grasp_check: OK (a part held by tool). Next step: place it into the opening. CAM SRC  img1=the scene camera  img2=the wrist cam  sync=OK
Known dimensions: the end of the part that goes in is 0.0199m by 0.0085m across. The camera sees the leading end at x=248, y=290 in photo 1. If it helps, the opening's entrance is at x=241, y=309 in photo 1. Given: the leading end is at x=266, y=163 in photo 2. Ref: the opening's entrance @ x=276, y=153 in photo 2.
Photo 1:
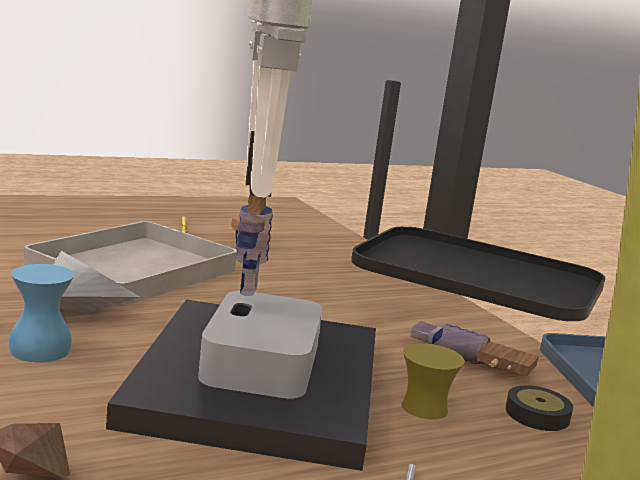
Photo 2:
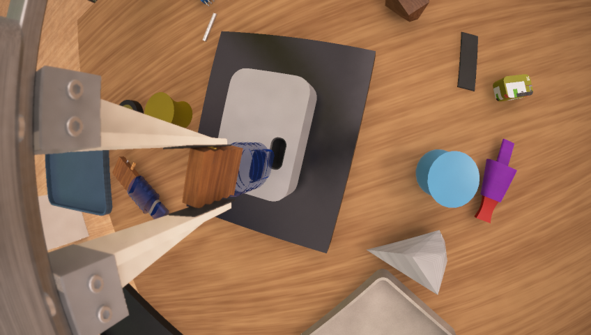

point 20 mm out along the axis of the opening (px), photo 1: x=244, y=279
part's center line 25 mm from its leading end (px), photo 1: x=252, y=252
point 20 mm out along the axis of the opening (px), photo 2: x=266, y=154
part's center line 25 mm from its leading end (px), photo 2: x=252, y=166
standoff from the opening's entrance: 0.0102 m
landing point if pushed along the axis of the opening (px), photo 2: x=271, y=162
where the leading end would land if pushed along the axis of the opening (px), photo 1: x=246, y=306
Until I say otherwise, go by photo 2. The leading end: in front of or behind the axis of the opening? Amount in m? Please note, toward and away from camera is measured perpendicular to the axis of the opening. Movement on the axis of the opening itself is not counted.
0.0047 m behind
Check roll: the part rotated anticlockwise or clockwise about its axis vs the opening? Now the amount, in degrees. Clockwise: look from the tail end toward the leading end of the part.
0°
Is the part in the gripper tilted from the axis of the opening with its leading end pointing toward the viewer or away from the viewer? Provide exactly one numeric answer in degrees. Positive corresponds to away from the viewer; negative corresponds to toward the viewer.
0
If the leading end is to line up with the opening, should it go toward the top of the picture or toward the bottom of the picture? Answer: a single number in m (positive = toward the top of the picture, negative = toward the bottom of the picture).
0.0059
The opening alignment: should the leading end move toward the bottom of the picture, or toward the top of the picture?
up
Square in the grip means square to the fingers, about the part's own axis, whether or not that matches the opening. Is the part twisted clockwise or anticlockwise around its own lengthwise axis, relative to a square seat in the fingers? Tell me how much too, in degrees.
16° clockwise
